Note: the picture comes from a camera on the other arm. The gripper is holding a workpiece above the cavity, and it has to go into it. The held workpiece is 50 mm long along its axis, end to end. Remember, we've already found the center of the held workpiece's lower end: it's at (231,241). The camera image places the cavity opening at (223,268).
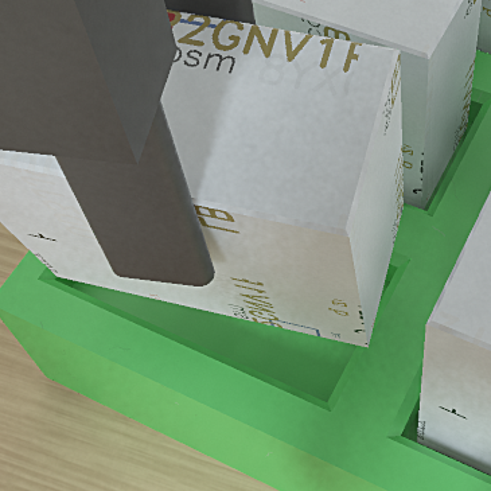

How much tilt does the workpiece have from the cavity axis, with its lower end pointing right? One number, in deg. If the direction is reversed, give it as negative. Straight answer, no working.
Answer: 5
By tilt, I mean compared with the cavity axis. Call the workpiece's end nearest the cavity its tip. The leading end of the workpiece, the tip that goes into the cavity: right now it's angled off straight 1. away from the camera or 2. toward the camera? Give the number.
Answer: 1
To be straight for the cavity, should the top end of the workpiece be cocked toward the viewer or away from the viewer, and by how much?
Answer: Away from the viewer, 9°
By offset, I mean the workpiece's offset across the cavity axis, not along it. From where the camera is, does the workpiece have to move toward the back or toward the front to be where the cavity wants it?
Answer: back
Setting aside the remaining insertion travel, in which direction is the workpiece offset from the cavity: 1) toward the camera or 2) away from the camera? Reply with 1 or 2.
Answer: 1
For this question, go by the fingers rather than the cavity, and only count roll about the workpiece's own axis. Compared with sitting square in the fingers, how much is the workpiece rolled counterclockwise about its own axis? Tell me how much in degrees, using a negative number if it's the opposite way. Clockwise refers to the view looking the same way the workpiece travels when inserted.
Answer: -6
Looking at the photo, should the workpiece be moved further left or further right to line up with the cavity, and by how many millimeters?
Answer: Further left, 2.7 mm
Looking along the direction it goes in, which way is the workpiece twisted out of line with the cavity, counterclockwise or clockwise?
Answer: It's twisted 11° counterclockwise out of line.
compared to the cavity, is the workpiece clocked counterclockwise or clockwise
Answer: counterclockwise
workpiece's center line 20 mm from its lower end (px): (208,194)
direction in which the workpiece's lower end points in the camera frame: [0.07, 0.39, 0.92]
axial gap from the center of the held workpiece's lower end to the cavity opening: 18.5 mm
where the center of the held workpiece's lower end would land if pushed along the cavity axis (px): (244,291)
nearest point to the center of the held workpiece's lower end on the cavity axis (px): (208,218)
